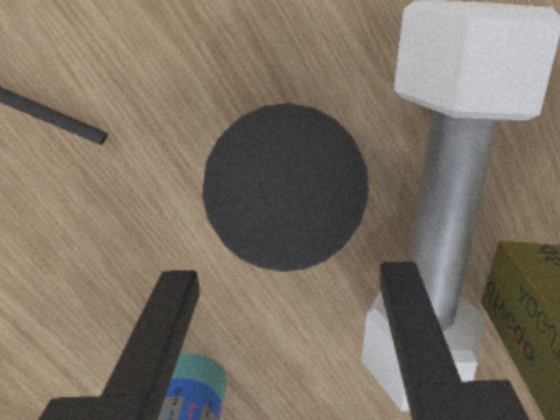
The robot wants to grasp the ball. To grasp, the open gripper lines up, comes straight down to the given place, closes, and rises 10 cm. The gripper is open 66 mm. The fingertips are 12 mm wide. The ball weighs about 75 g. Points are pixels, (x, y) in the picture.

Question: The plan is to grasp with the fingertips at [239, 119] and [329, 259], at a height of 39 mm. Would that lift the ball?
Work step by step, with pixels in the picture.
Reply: Way in: clear.
The fingers overlap it by 24 mm from their tips.
Width at the pads: 59 mm
Once gripped, the pads press on it about 10° from head-on.
Weight: about 75 g
Center of mass: [286, 184], 1 mm horizontally from the middle of where it's gripped
The pads can hold that.
Answer: Yes.
